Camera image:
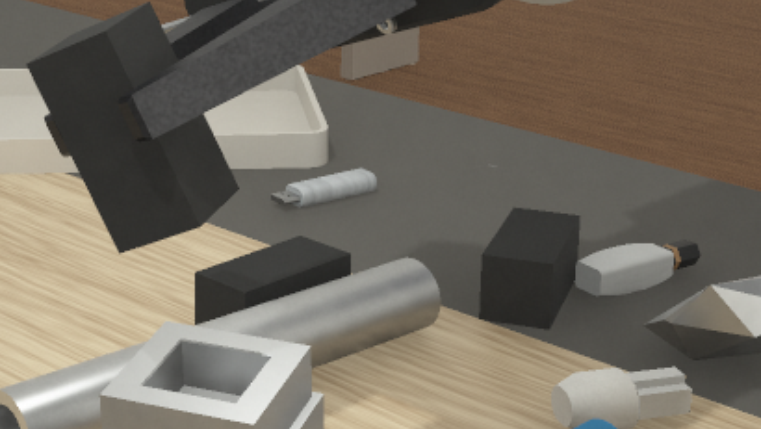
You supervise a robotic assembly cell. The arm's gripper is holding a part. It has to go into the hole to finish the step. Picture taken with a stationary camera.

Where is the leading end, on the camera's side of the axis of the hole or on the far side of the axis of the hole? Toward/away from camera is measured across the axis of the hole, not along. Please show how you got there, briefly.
Leading end at (179, 220), hole at (207, 369)
Gap along the axis ≈ 33.2 mm
Pushed straight in, it lands at (186, 365)
Its miss has a component of 4.6 px away from the camera
Scale that way ≈ 2.4 px/mm
Offset = 4.6 / 2.4 = 1.9 mm
So: far side
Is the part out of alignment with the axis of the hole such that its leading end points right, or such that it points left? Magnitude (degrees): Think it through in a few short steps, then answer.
Leading end at (179, 220)
30 mm back along its center line: (115, 87)
If it were straight, that would be at (173, 81)
The difference has a component of 59.1 px left
At about 5.07 px/mm, that's 59.1 / 5.07 = 11.7 mm
Its back end leans asin(11.7 / 30) = 23° that way, so its leading end points right
So: right, 23 degrees
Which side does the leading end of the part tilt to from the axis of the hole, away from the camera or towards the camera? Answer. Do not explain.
towards
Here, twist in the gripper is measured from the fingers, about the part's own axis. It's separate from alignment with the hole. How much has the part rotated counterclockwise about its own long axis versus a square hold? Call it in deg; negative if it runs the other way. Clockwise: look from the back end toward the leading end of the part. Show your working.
Across its leading end, its midline runs from (140, 234) to (220, 207)
Square in the fingers, that would run from (153, 224) to (207, 217)
So it's rolled about 27° counterclockwise
So: 27
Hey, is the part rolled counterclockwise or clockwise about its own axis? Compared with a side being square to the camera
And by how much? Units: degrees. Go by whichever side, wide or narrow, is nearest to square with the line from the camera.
clockwise, 32 degrees
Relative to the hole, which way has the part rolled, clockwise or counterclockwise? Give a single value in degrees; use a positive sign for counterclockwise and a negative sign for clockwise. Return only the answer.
0
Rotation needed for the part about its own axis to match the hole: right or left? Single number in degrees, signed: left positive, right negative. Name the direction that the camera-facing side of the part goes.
0
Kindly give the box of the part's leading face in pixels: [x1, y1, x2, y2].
[119, 188, 239, 253]
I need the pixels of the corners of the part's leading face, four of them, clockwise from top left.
(119, 253), (160, 215), (239, 188), (200, 227)
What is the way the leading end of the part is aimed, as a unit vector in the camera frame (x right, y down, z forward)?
[0.43, 0.89, 0.13]
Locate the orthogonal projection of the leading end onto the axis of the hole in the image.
(201, 224)
